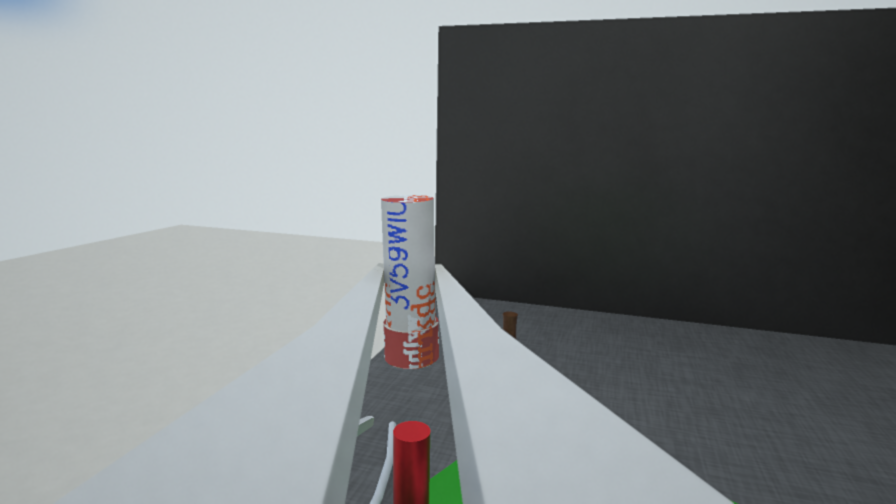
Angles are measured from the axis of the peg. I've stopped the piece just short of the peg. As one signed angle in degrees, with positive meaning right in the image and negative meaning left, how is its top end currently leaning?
-2°

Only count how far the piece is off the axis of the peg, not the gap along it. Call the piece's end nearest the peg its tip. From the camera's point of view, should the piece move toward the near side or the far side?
Toward the near side.

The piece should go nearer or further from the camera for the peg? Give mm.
Nearer, 2 mm.
